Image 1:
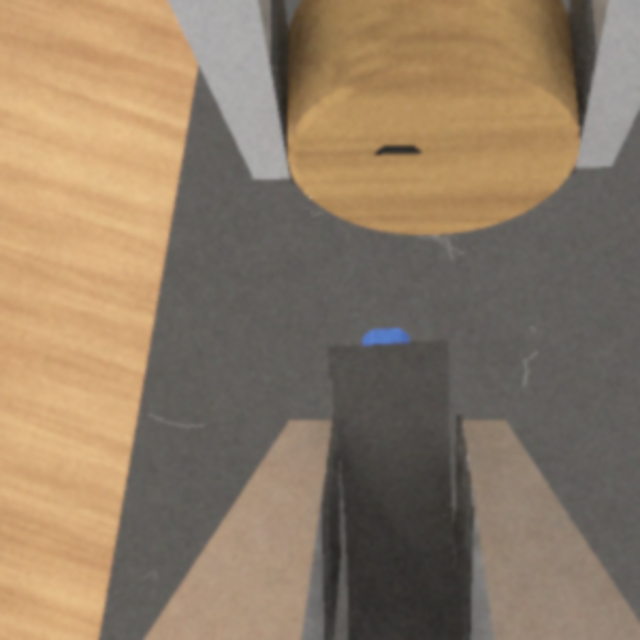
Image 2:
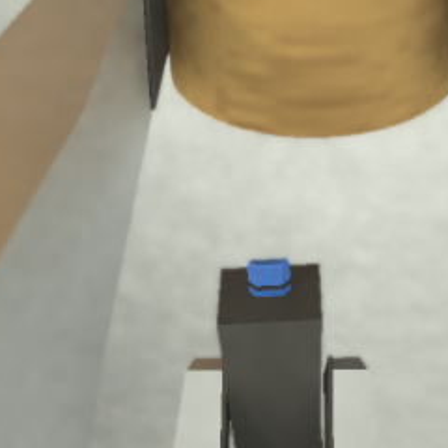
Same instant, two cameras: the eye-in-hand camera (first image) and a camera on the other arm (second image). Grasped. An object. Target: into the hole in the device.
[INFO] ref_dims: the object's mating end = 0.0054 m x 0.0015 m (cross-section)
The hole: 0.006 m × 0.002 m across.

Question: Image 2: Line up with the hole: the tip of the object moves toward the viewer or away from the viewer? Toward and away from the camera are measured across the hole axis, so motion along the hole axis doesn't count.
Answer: away
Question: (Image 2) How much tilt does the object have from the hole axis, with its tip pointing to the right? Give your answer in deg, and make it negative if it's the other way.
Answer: -2
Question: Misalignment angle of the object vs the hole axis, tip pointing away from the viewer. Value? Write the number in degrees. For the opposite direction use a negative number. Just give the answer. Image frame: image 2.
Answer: 1
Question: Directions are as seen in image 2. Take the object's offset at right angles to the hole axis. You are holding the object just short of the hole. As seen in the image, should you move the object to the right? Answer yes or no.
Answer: Yes
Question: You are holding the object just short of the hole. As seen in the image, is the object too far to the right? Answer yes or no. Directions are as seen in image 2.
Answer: No
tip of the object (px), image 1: (385, 332)
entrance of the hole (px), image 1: (398, 149)
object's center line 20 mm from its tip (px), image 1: (396, 492)
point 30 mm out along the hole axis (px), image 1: (406, 372)
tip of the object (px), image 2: (267, 261)
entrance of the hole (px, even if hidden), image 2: (280, 80)
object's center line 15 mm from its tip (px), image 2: (274, 358)
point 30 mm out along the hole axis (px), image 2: (285, 285)
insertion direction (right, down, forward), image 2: [-0.01, -0.93, -0.36]
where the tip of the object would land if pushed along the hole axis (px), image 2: (262, 85)
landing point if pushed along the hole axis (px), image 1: (380, 144)
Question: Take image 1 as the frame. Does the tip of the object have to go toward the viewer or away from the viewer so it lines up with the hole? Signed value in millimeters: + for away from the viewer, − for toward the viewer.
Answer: 1.3
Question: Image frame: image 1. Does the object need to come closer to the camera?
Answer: No.
